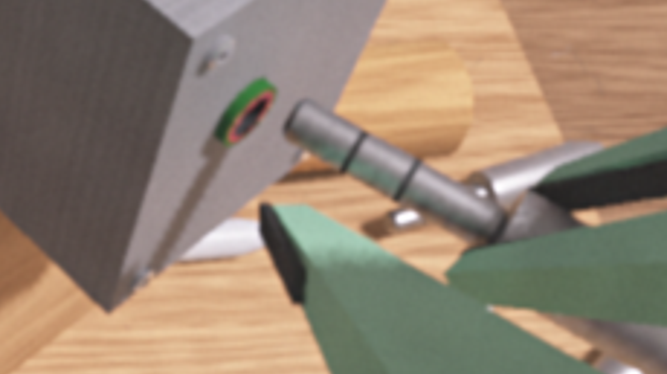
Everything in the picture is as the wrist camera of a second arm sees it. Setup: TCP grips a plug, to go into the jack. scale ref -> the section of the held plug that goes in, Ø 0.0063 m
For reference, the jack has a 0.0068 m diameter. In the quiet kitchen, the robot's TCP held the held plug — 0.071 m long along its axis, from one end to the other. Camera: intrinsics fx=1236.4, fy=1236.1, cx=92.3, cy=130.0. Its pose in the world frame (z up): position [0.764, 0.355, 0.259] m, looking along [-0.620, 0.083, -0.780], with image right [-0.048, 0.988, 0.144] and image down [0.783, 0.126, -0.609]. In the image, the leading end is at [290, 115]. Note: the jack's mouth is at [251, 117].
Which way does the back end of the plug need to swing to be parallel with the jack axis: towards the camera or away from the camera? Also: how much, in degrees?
Towards, 9.1 deg
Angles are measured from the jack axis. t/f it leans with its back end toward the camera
false
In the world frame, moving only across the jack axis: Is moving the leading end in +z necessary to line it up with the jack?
No
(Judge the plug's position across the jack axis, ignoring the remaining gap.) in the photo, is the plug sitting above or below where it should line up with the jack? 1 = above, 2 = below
1
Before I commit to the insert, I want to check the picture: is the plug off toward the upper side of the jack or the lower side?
It's off toward the upper side in the picture.
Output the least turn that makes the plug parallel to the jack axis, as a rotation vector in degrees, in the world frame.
[0, 0, -14]
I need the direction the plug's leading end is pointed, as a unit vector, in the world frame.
[-0.49, -0.87, 0.01]
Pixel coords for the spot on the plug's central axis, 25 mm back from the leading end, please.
[463, 212]
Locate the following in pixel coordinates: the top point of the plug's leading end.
[298, 100]
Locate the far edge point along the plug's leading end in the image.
[291, 117]
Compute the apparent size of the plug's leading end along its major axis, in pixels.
34 px
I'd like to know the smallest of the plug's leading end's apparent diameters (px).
3 px
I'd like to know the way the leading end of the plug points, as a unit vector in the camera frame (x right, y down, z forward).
[-0.84, -0.50, 0.23]
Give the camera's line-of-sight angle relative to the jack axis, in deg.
73.9 deg
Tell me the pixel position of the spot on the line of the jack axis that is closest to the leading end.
[272, 135]
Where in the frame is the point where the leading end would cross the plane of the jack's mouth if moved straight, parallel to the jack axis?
[269, 97]
